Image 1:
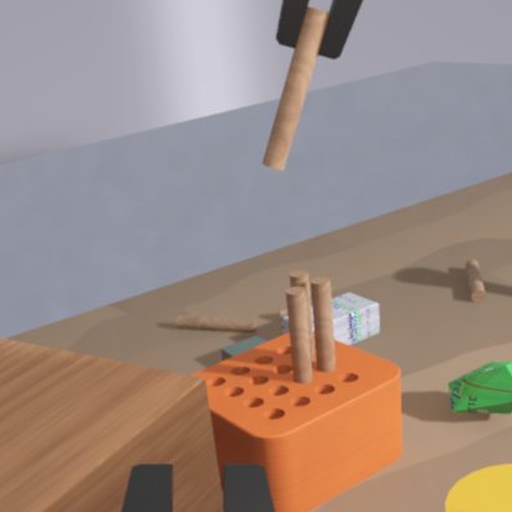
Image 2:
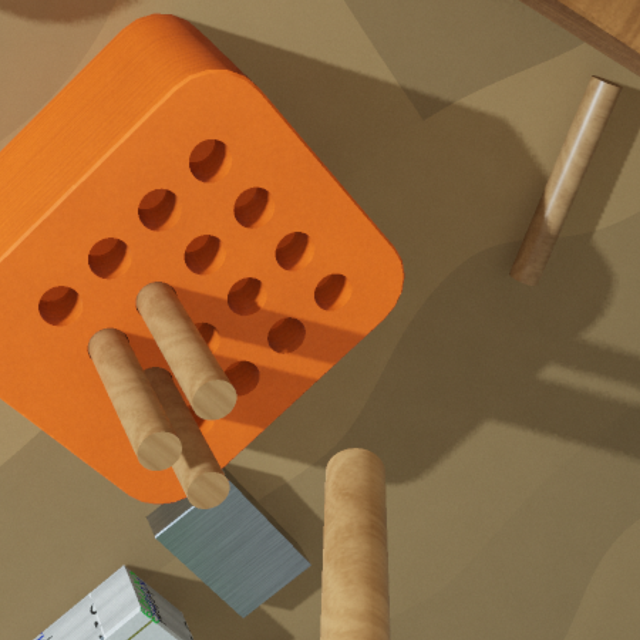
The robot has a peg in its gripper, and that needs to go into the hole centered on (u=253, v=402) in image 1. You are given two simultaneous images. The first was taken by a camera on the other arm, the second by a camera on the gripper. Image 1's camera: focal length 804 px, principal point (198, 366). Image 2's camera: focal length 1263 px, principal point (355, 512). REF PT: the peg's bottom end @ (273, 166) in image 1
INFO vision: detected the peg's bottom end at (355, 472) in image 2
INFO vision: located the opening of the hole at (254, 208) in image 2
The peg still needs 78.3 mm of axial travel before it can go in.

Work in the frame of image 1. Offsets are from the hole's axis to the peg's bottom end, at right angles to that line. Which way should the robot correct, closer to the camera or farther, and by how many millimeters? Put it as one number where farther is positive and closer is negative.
+2.3 mm
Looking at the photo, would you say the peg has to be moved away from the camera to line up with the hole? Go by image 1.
Yes
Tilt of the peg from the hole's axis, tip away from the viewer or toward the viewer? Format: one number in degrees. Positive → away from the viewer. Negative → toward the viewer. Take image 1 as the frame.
-1
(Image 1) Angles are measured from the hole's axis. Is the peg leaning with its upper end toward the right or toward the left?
Its upper end is leaning toward the right.
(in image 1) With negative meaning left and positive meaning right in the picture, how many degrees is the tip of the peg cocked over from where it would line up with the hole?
-22°
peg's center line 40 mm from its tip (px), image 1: (315, 19)
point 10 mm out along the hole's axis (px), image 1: (250, 376)
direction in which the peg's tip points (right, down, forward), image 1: [-0.24, 0.87, 0.43]
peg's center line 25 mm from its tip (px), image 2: (355, 627)
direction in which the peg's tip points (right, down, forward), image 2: [0.00, -0.61, 0.79]
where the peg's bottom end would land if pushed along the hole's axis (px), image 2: (171, 208)
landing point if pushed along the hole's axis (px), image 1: (294, 401)
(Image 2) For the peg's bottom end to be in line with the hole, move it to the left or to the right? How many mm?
right, 13.5 mm
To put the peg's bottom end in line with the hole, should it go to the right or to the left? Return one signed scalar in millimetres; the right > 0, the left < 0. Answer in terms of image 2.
13.5
